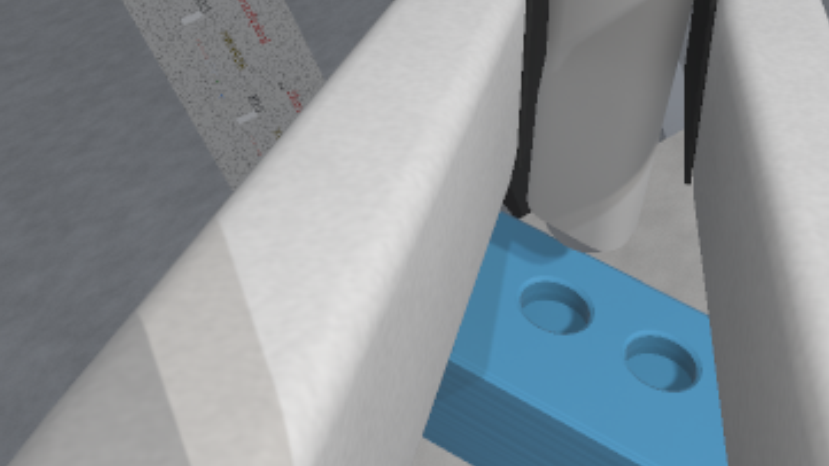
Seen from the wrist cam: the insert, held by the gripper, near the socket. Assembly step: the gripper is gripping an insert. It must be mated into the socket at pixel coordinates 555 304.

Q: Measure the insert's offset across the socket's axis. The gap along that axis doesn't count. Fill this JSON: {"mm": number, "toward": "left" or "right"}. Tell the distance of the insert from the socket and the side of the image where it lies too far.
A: {"mm": 2.9, "toward": "right"}
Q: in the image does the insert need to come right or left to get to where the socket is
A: left
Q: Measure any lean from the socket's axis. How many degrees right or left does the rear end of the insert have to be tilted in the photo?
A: 3° left.
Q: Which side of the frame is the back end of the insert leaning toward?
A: Right
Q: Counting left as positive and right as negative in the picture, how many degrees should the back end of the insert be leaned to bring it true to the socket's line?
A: 3°
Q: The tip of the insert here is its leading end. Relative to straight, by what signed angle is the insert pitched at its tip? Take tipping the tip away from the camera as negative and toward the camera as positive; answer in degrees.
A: -7°
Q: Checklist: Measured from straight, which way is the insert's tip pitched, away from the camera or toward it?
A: The tip is pitched 7° away from the camera.
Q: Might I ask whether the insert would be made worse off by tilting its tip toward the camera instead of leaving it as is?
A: No
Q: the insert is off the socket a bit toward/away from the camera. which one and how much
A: away, 6.1 mm
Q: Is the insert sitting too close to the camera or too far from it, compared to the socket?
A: Too far
